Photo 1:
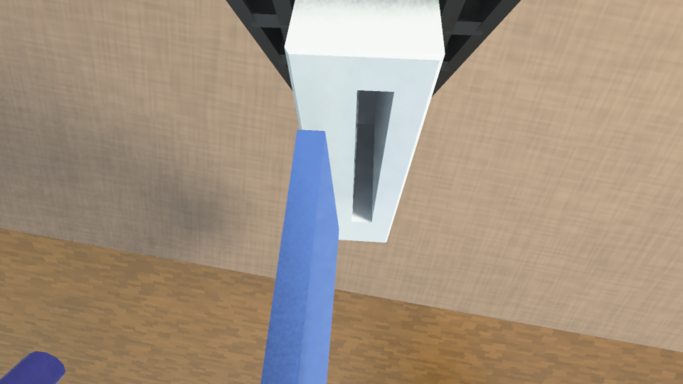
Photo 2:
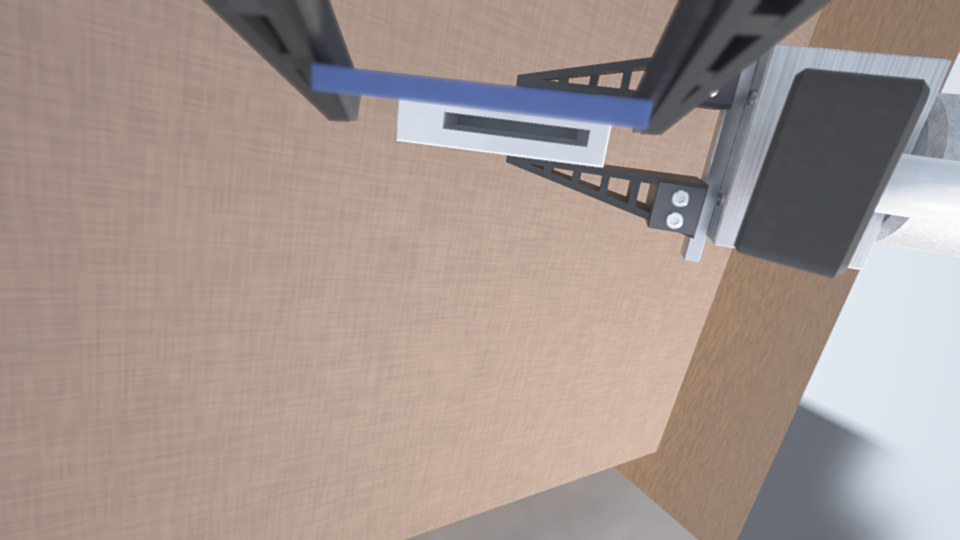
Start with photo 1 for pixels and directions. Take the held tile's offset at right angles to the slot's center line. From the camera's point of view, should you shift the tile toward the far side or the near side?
The far side
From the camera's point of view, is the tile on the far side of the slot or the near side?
The near side
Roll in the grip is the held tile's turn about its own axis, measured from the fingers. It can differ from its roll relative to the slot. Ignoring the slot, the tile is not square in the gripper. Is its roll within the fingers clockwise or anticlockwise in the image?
Clockwise
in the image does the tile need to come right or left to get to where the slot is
right
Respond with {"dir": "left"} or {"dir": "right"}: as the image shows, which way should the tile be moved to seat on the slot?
{"dir": "right"}
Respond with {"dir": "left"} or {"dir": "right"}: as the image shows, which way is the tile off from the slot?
{"dir": "left"}
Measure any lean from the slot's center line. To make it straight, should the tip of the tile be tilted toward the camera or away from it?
The tip should be tilted 8° away from the camera.
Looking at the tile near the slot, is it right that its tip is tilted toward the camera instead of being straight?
Yes
